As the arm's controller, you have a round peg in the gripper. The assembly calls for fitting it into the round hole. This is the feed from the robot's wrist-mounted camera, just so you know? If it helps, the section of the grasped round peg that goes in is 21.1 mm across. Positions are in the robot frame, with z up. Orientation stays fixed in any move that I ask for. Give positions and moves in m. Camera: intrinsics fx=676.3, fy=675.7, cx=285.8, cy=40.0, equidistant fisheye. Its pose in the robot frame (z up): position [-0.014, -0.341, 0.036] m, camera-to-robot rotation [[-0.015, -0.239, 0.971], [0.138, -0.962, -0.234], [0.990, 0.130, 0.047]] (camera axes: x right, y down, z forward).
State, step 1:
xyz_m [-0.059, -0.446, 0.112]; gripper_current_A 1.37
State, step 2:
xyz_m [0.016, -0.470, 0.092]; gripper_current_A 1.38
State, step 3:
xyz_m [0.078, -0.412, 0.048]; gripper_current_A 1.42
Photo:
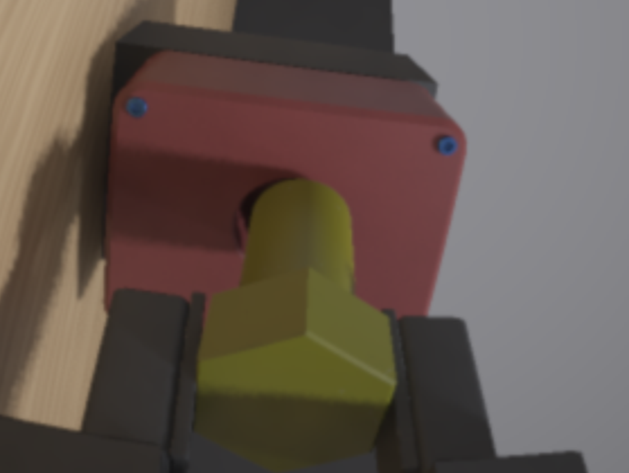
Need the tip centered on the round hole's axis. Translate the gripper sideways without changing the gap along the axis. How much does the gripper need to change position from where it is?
[0.000, -0.003, -0.002]

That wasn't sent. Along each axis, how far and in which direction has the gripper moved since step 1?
[0.137, 0.034, -0.064]
